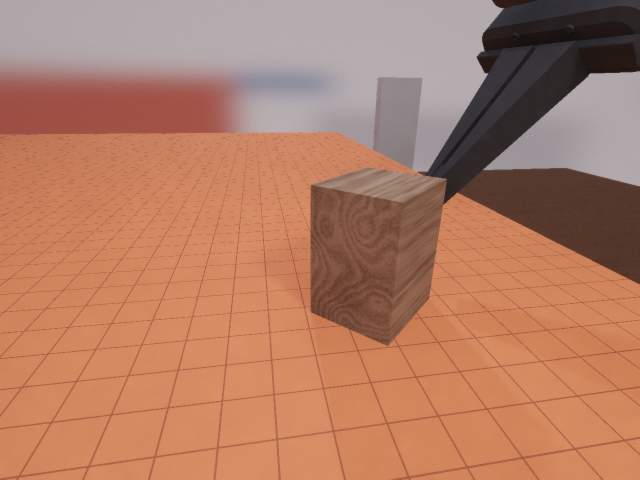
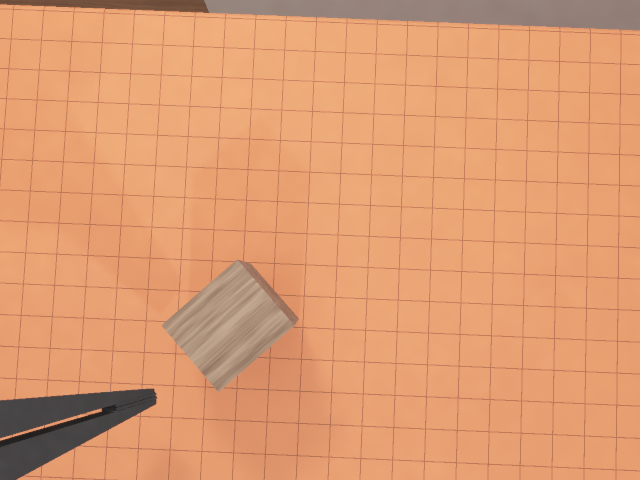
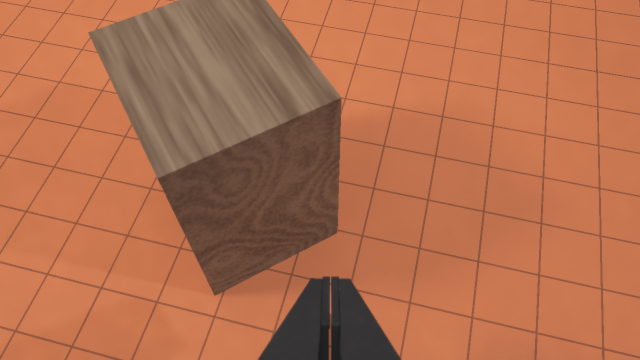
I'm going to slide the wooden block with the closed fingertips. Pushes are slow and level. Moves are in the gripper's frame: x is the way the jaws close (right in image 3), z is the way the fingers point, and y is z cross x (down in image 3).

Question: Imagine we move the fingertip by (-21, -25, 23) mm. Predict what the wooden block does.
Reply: It slides along with almost no turn.

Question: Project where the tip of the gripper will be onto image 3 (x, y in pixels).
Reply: (249, 182)

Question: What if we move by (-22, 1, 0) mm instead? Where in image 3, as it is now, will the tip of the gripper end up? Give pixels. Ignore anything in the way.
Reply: (234, 312)
